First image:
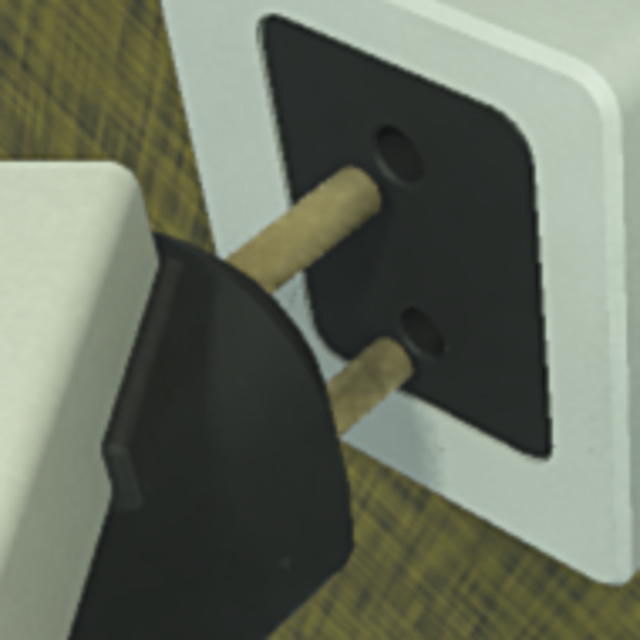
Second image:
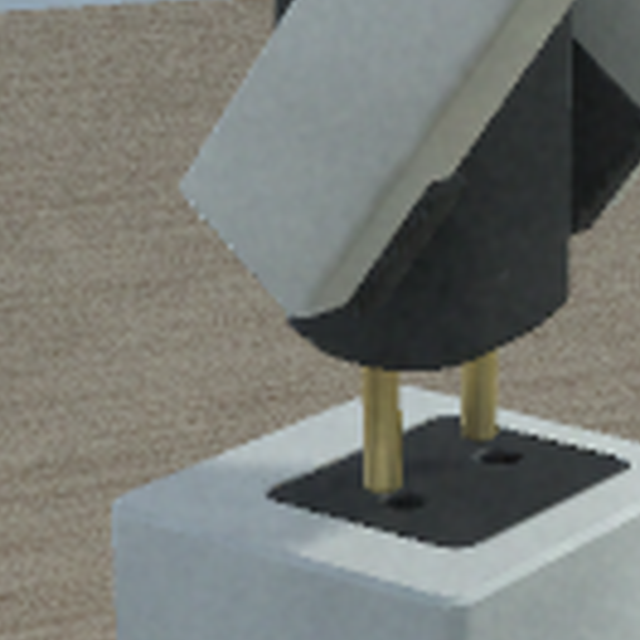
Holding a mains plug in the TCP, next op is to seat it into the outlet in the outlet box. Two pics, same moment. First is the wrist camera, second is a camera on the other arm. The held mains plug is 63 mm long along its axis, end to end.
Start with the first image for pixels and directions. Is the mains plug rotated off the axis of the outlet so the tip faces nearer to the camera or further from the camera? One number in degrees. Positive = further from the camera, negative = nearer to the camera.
-2

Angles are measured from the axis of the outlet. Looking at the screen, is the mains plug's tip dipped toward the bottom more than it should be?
No

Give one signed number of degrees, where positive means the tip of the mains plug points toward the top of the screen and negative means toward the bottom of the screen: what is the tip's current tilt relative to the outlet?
2

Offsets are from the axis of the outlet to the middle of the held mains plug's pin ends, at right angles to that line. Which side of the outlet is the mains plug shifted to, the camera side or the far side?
The far side, 2.3 mm.

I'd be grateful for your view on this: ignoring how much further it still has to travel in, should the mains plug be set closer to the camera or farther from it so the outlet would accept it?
closer
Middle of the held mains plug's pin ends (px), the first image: [381, 274]
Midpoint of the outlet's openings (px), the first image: [409, 249]
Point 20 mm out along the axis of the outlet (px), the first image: [240, 373]
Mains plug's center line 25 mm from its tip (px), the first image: [171, 447]
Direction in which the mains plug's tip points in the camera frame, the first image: [0.58, -0.61, 0.53]
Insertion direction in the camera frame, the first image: [0.59, -0.58, 0.57]
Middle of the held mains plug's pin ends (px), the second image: [433, 461]
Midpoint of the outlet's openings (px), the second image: [451, 478]
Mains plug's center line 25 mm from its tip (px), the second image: [429, 258]
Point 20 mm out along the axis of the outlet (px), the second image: [453, 315]
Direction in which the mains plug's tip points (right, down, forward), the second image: [-0.03, 0.91, 0.42]
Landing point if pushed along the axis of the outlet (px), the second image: [432, 480]
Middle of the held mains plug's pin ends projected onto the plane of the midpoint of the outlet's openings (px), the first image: [399, 261]

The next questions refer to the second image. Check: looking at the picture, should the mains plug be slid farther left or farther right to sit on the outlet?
Farther right
